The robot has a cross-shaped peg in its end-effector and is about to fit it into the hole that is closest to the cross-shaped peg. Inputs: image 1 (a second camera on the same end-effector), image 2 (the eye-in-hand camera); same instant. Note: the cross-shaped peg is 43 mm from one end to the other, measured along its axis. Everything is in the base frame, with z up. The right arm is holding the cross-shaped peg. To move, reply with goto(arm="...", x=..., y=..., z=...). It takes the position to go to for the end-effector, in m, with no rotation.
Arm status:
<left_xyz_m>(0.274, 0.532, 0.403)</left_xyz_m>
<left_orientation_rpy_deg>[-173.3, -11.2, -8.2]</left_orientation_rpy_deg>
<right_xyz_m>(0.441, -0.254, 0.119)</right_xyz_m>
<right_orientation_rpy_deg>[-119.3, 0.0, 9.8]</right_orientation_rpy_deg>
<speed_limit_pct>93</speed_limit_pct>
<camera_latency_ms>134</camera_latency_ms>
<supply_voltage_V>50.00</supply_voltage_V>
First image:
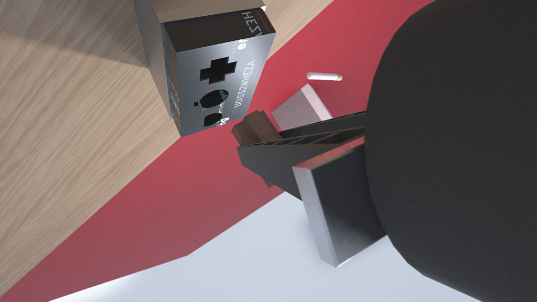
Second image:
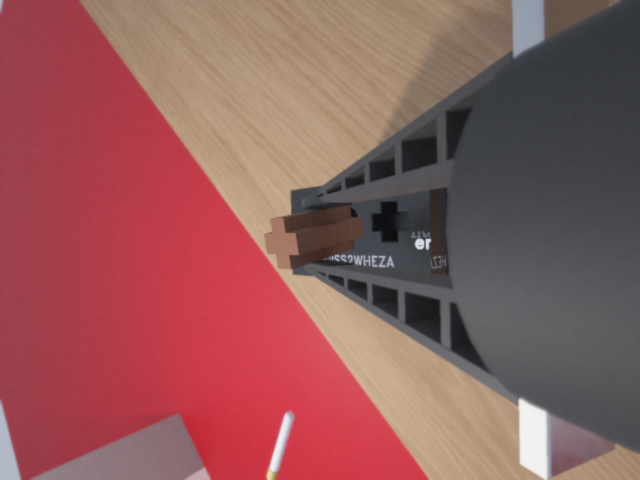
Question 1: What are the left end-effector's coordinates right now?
(0.274, 0.532, 0.403)
